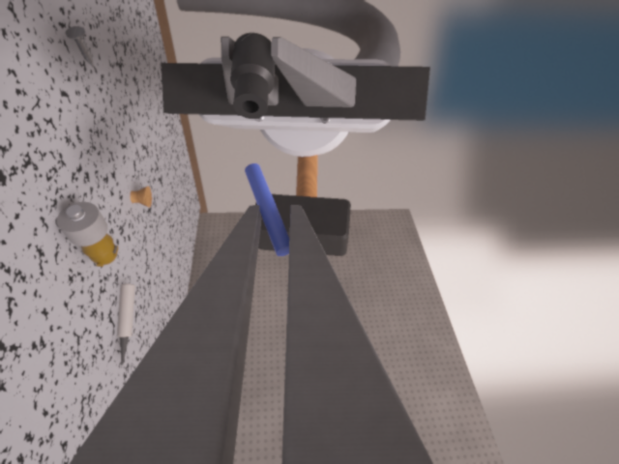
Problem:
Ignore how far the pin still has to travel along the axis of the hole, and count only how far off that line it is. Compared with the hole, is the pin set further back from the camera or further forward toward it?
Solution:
Further back

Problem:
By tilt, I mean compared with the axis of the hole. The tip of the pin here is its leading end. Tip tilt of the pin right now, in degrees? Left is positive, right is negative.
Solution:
+19.2°

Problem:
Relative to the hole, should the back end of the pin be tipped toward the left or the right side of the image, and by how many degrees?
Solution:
Toward the left side, 19.2 degrees

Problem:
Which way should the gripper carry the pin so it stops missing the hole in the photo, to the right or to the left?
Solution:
It should carry it to the left.

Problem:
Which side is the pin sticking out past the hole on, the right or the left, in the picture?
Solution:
right

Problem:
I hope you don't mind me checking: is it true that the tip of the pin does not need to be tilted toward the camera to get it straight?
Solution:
No

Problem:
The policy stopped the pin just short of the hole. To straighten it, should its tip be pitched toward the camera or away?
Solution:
Its tip should be pitched toward the camera.

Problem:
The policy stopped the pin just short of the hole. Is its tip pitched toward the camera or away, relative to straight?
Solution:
Its tip is pitched away from the camera.
